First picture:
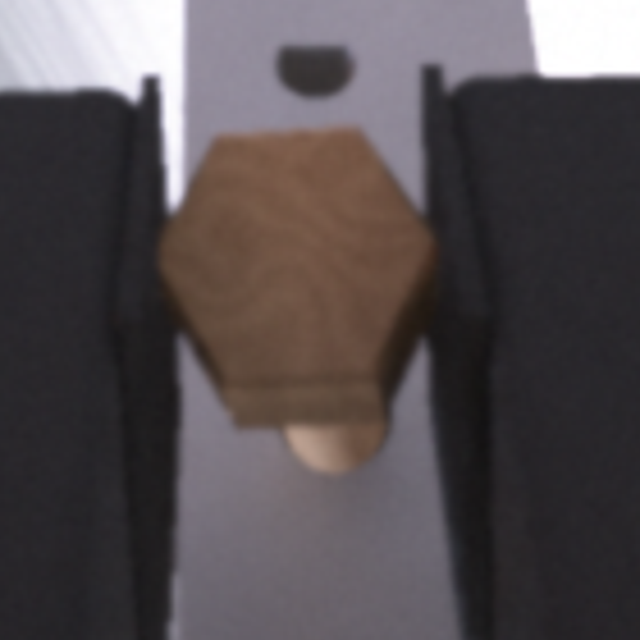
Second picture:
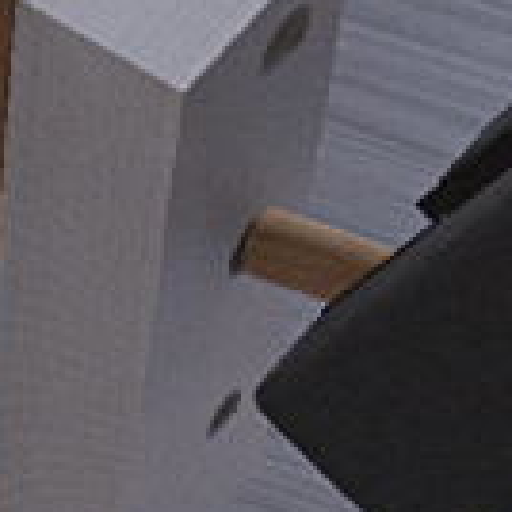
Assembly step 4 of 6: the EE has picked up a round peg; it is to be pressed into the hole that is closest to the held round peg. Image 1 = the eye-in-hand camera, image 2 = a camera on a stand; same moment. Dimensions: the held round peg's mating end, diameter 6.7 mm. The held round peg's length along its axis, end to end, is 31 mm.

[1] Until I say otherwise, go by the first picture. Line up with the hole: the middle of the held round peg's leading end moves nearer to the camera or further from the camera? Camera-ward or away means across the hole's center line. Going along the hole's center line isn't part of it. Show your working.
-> The first picture: tip at [334, 417], hole at [334, 412]
The second picture: tip at [260, 241], hole at [252, 242]
Let g be the gap along the axis, d the offset away from the first picture's camera, and s the offset to the right in the first picture
s ≈ 0.0 mm
In the first picture it looks -0.3 mm out along the axis: 0.45 g + 0.9 d = -0.3
In the second picture it looks 0.6 mm out along the axis: 0.96 g + 0.22 d - 0.18 s = 0.6
Solving: g = 0.8 mm, d = -0.7 mm
Final answer: further
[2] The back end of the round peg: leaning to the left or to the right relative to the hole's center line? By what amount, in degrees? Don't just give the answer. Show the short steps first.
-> Tip at [334, 417]
30 mm back along its center line: [293, 256]
If it were straight, that would be at [328, 156]
The difference has a component of 36.7 px to the left
At about 18.42 px/mm, that's 36.7 / 18.42 = 2.0 mm
Its back end leans asin(2.0 / 30) = 4° that way, so its tip points to the right
Final answer: left, 4°
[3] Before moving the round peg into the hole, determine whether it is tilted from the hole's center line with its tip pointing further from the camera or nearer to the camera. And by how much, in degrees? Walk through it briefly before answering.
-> If it were straight, the round peg would be seen about 26° from end-on
It's seen about 16° from end-on
Its back end leans 26 - 16 = 10° nearer to the camera, so its tip points further from the camera
Final answer: further, 10°
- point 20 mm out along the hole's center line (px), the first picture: [330, 249]
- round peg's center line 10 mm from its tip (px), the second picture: [354, 274]
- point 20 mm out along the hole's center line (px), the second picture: [432, 346]
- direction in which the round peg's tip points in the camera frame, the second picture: [-0.82, -0.35, 0.45]
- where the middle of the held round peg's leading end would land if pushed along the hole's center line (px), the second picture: [253, 236]
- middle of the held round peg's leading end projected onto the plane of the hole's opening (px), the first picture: [334, 423]
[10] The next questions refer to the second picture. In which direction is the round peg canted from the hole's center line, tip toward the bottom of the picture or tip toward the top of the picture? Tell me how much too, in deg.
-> down, 10°
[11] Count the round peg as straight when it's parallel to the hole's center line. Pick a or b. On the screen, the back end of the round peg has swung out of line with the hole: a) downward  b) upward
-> b
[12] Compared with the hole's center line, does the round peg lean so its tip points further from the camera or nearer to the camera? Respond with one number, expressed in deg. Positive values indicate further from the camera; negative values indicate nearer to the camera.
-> 6
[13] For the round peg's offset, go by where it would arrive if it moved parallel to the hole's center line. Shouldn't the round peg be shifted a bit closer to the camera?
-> No
